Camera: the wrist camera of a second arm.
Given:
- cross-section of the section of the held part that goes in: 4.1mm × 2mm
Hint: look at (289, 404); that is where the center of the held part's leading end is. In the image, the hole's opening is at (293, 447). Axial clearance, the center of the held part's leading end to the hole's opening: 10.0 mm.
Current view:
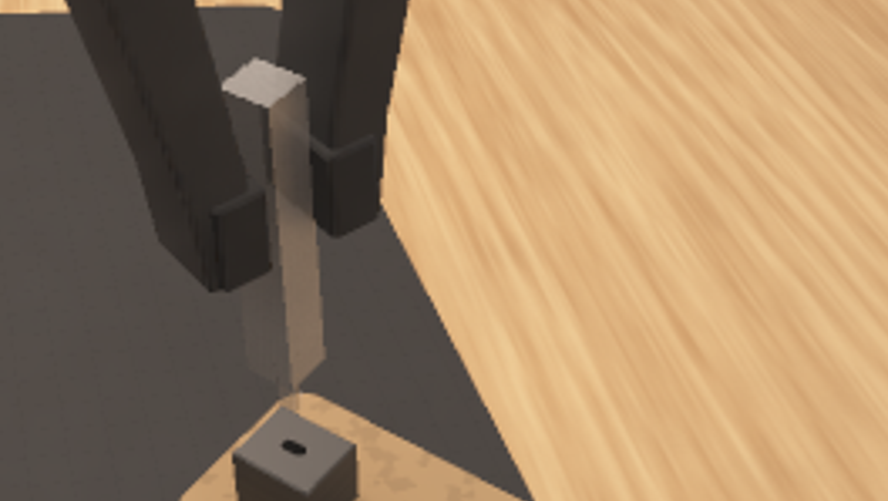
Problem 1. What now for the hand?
It's lined up and straight, so guide it straight in.
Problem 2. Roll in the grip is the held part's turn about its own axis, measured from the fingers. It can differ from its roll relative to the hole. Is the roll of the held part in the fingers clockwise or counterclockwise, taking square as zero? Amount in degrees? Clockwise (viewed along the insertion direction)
Unclear from this view: somewhere between 0° and 42° counterclockwise. A closer look or another angle would help.
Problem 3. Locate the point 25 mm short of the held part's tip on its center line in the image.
(279, 289)
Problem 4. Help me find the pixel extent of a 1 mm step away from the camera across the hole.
4.6
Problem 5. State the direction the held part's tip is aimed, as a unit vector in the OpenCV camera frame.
[0.10, 0.79, 0.61]
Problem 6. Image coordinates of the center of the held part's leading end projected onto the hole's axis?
(290, 405)
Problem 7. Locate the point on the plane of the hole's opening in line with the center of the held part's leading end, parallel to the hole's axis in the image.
(293, 447)
